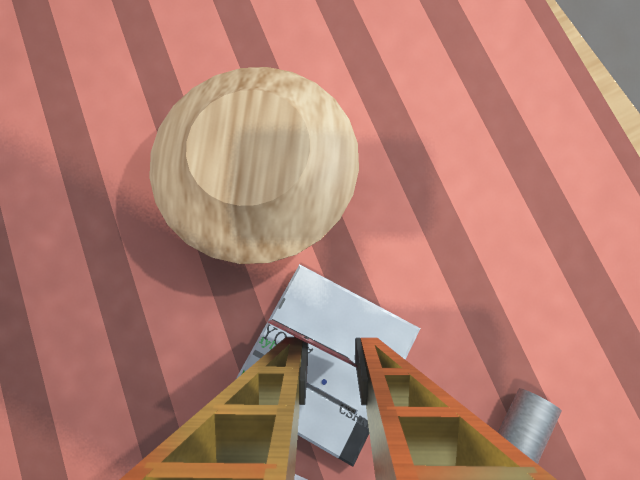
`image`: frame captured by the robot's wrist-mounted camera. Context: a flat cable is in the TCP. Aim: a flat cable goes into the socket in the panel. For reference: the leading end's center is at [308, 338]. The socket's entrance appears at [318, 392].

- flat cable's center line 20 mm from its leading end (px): [311, 341]
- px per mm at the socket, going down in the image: 3.0
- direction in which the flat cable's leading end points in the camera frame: [-0.06, 0.15, 0.99]
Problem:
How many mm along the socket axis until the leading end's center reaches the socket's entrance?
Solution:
Hard to tell when looking along the axis: roughly 0 to 16 mm. A side view would settle it.
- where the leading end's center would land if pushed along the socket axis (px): [309, 339]
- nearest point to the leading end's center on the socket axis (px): [318, 393]
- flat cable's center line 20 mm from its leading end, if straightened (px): [305, 336]
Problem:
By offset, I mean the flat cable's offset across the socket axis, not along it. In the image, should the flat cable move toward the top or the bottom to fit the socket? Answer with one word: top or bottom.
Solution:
bottom
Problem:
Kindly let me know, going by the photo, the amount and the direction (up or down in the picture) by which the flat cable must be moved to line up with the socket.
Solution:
Down, 18.4 mm
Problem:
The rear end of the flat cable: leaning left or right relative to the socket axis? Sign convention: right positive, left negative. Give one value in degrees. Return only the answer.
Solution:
+5
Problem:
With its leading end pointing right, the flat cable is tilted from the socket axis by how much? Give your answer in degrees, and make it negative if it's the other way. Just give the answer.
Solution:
-5
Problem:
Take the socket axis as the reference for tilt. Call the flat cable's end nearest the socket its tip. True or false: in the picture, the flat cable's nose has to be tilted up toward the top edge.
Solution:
False
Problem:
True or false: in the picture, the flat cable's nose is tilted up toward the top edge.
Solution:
True
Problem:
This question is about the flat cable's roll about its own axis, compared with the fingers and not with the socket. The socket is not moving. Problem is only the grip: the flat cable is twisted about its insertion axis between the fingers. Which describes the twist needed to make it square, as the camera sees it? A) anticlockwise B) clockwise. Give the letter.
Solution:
A
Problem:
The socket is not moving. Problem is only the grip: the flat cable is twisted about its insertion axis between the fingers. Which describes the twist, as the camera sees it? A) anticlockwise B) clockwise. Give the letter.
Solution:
B
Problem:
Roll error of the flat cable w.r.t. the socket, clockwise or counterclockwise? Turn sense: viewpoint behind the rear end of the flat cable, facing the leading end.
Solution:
counterclockwise
